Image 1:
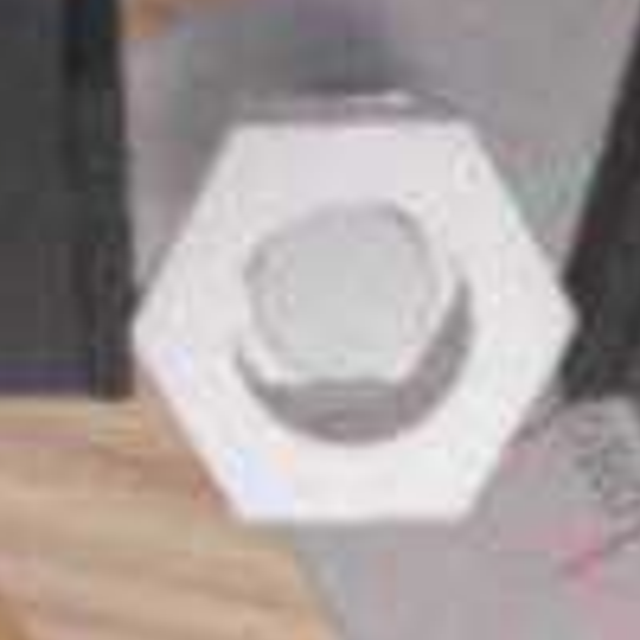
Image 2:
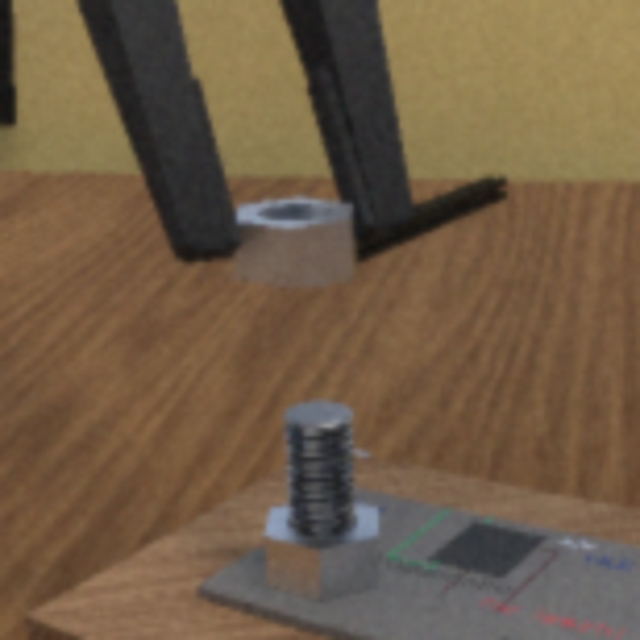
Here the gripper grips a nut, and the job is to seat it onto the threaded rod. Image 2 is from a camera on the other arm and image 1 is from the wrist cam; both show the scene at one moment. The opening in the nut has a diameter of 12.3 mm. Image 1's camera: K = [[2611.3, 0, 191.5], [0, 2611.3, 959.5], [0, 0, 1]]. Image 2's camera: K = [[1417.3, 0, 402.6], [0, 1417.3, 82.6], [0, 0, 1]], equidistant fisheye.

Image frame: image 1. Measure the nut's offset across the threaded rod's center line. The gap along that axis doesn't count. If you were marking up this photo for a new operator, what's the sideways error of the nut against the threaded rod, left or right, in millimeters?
Left, 1.4 mm
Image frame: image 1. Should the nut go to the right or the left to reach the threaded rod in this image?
The right
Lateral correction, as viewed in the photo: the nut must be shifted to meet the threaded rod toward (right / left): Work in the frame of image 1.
Right
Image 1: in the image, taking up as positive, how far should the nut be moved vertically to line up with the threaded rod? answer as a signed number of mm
-4.1 mm
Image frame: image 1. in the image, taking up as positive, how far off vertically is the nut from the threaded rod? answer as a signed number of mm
+4.1 mm
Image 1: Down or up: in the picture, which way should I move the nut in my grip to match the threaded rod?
down
